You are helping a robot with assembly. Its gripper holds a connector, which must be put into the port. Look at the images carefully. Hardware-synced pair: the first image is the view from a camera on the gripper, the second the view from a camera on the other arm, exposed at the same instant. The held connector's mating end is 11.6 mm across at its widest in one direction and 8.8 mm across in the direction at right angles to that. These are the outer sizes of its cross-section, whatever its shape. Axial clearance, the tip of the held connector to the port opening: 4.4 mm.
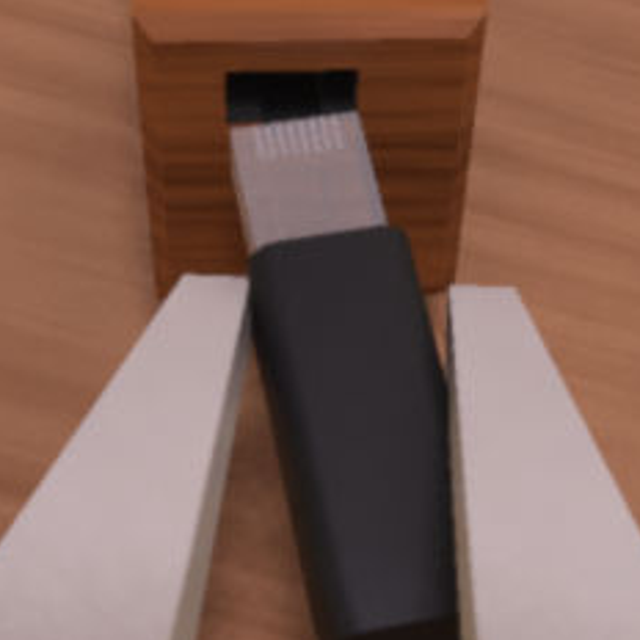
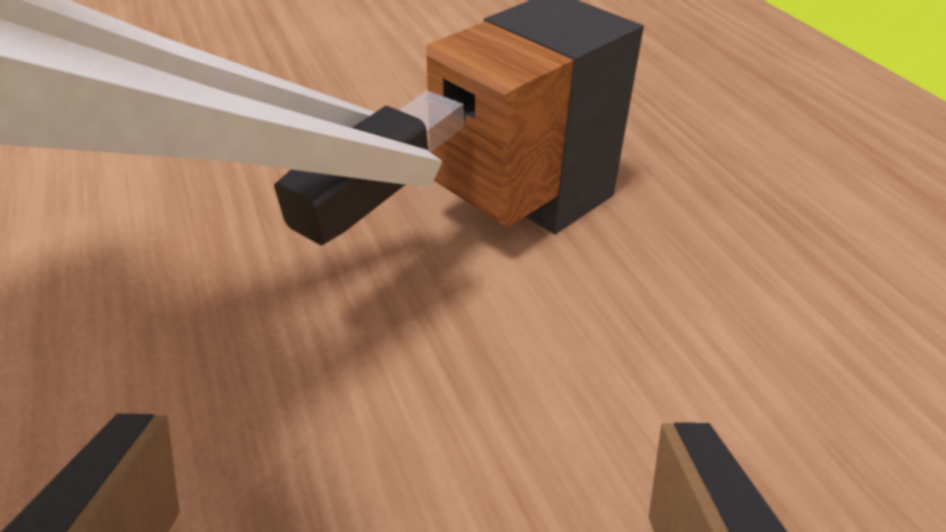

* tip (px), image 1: (293, 140)
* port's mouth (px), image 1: (291, 96)
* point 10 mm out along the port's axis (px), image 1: (296, 180)
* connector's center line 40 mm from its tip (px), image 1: (386, 531)
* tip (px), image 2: (446, 108)
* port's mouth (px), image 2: (458, 98)
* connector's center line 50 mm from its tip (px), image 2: (301, 212)
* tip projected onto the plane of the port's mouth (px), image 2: (458, 102)
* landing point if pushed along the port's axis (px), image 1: (291, 104)

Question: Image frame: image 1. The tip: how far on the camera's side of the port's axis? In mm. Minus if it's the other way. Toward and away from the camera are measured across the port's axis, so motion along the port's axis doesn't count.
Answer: -1

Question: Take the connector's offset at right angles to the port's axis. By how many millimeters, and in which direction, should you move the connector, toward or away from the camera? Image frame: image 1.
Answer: 1 mm toward the camera

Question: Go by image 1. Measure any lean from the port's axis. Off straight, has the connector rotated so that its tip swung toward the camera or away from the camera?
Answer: Toward the camera

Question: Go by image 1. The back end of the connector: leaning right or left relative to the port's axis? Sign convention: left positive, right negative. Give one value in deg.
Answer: -8.2

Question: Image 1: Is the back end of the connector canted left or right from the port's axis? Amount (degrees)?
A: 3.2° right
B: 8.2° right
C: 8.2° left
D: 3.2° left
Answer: B

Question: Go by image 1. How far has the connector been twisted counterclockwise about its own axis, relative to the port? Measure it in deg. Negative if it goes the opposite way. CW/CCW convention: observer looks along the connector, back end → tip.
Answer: 0.7
